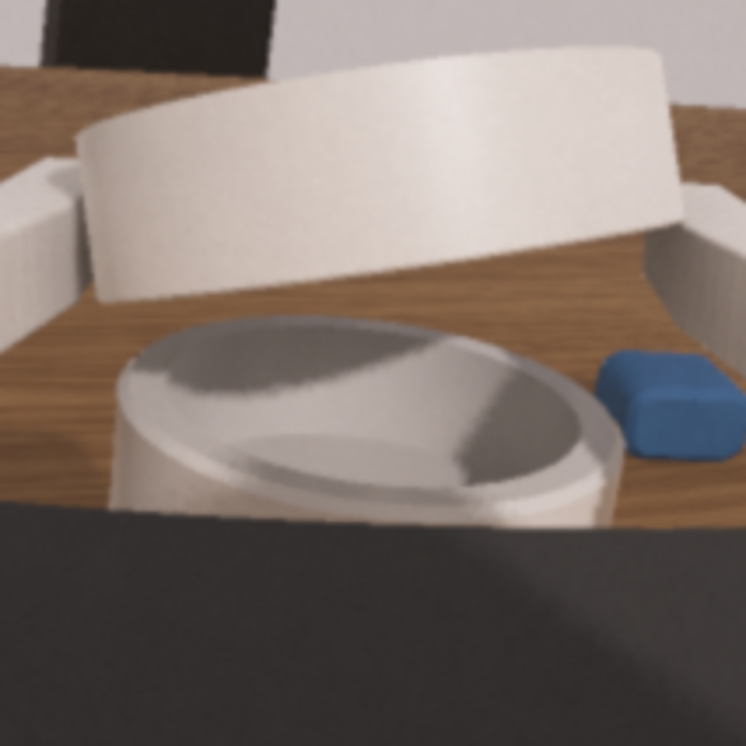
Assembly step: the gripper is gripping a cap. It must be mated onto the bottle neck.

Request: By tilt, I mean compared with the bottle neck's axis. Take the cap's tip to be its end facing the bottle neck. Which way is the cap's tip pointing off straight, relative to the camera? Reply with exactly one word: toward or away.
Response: toward
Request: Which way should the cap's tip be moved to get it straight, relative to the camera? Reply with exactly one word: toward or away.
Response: away
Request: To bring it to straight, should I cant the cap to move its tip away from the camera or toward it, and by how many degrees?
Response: Tip away from the camera, 14°
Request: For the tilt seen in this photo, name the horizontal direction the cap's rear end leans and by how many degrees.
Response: Left, 16°
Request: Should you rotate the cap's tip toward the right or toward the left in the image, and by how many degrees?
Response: Toward the left, 16°
